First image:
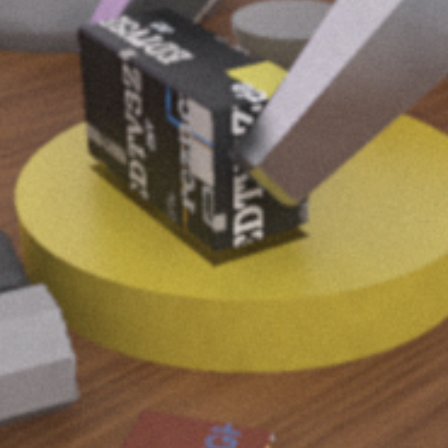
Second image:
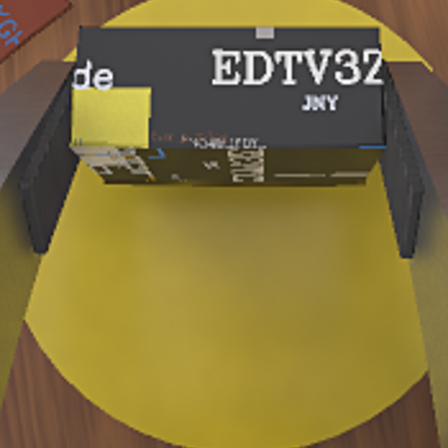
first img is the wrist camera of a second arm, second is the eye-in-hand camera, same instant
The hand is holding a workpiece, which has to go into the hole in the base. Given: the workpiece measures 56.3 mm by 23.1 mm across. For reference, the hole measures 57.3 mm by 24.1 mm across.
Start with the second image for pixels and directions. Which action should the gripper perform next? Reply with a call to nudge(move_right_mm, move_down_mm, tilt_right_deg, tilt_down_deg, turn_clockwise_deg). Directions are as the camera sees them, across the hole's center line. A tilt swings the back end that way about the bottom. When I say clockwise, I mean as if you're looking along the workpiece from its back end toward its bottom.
nudge(0.2, 0.1, 0, 0, 0)

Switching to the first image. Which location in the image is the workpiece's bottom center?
[192, 188]

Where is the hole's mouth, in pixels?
[192, 199]

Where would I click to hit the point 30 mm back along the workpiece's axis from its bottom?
[187, 56]

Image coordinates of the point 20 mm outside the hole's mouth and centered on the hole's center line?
[189, 114]

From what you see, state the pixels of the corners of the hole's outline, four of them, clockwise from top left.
[86, 166], [175, 142], [311, 236], [214, 267]

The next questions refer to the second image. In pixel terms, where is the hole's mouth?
[234, 133]

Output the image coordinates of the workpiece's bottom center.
[233, 129]

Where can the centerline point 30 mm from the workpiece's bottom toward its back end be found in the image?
[226, 86]

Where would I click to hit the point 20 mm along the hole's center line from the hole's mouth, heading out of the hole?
[230, 107]

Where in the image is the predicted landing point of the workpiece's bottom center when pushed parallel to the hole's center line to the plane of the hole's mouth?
[233, 132]

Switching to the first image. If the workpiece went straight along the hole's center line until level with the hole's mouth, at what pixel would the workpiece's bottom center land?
[192, 199]

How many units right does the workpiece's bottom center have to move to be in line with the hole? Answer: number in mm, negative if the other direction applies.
0.0
